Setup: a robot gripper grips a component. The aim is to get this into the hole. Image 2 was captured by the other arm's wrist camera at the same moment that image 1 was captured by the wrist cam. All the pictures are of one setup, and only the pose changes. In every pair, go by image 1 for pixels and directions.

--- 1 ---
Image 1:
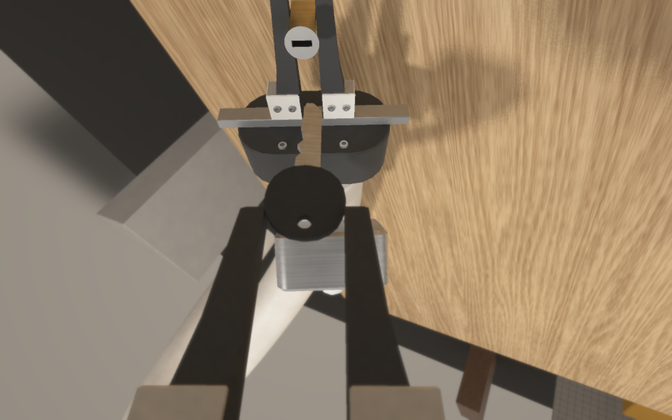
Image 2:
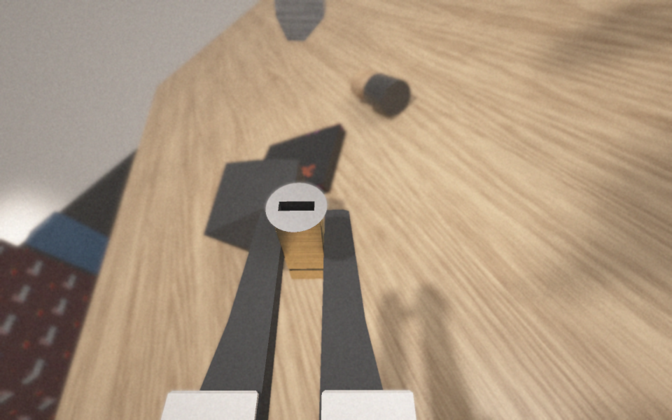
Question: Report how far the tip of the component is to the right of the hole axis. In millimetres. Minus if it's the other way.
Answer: 4
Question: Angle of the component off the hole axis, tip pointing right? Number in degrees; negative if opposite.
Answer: 0
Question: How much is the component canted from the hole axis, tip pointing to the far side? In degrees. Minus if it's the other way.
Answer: -4
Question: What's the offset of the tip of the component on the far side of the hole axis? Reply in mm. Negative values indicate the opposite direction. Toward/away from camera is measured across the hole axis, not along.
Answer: -2
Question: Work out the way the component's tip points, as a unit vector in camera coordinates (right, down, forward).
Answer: [0.00, -0.90, 0.43]

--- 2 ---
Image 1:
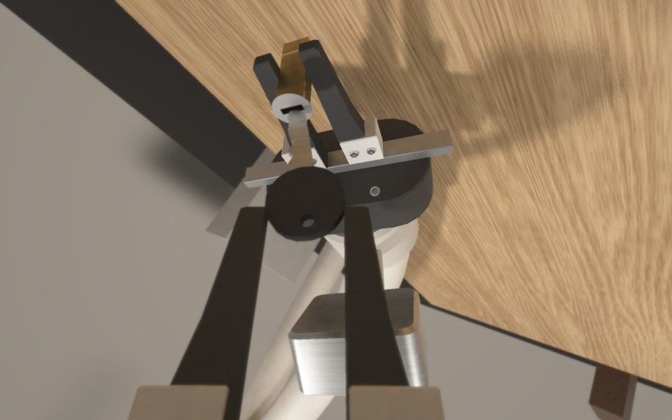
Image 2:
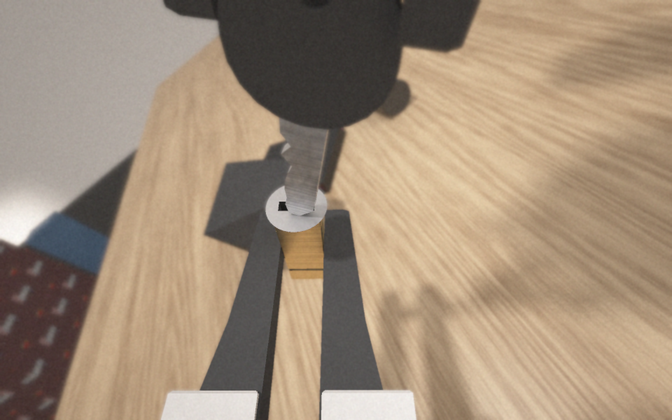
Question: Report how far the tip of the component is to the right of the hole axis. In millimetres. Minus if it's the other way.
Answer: 1
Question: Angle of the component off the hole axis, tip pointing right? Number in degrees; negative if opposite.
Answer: -9
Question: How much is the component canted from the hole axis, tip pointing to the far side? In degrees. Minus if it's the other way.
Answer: 4
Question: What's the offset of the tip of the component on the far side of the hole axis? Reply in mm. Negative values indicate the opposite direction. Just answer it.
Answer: 1
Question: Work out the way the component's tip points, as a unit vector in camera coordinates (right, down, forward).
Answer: [-0.16, -0.86, 0.49]

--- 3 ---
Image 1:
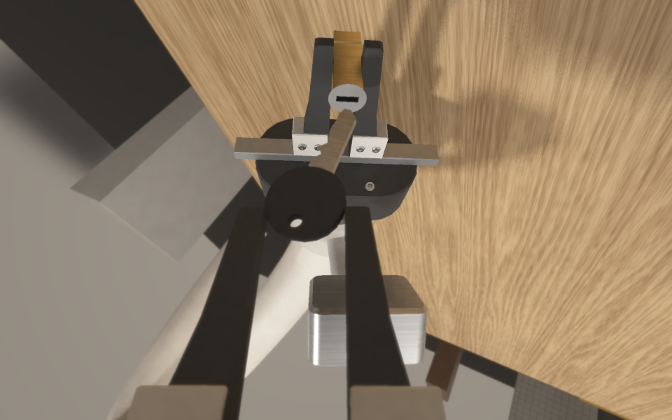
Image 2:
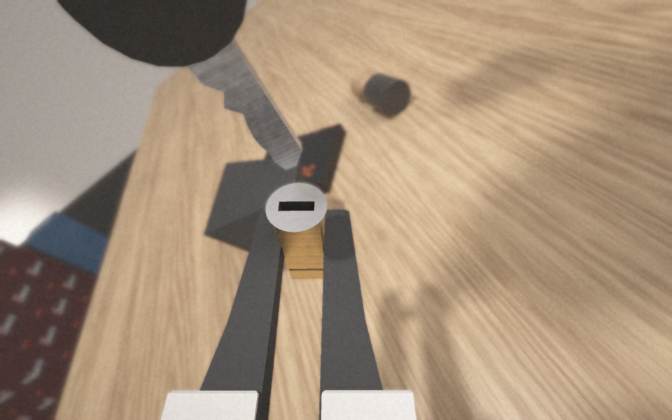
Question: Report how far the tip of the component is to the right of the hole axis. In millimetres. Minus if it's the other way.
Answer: 0
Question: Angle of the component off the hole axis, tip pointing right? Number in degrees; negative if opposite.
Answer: 20
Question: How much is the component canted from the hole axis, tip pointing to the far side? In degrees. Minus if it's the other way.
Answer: 2
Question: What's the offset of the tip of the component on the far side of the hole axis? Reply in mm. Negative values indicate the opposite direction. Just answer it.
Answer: -4
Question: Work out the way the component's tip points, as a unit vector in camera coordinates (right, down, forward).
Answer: [0.35, -0.84, 0.41]

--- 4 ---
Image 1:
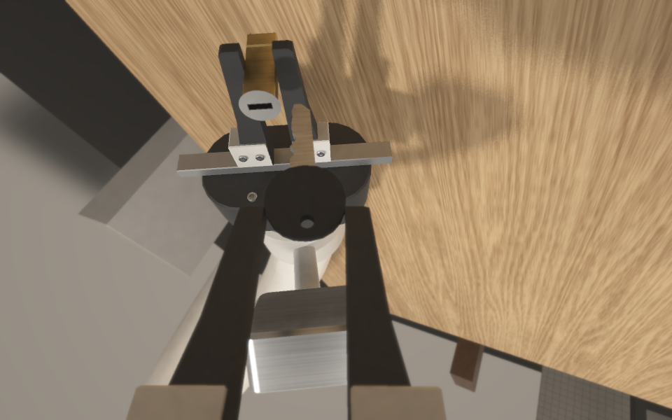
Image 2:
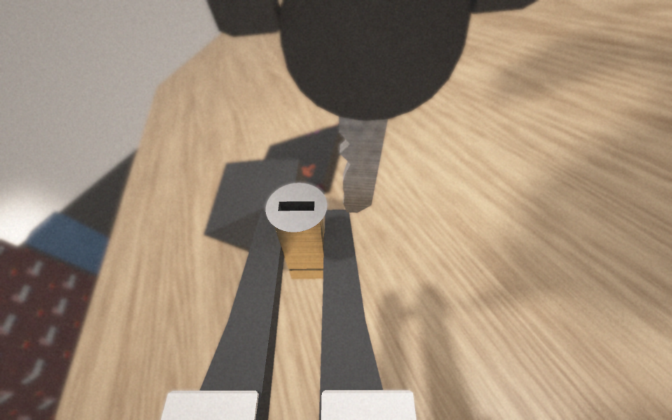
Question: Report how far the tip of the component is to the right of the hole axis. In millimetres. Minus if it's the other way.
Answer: 13
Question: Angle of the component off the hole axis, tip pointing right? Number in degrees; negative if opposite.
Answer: -3
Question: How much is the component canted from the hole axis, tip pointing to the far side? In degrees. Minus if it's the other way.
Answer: 1
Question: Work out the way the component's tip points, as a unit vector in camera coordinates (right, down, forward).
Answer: [-0.11, -0.89, 0.43]

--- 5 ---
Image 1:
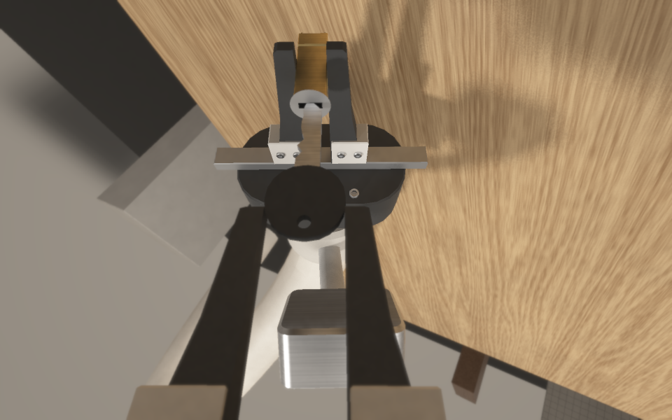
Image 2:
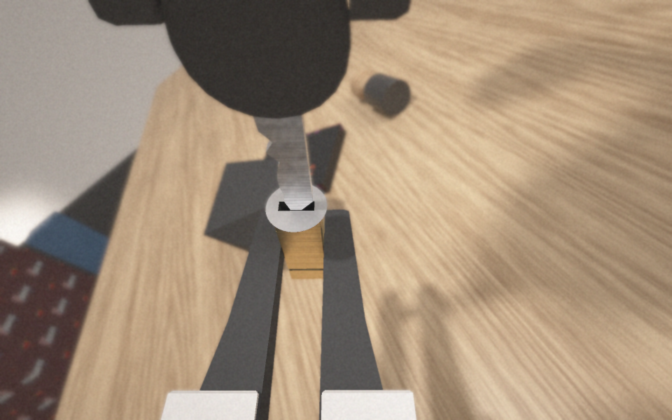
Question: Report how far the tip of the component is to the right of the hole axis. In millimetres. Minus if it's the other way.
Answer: 0
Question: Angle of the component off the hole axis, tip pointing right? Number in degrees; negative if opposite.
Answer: 0
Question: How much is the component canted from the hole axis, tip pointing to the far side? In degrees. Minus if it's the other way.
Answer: 0
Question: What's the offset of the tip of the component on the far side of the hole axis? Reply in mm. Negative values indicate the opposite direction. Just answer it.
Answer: 0
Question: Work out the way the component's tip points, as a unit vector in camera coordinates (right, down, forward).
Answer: [0.00, -0.90, 0.43]
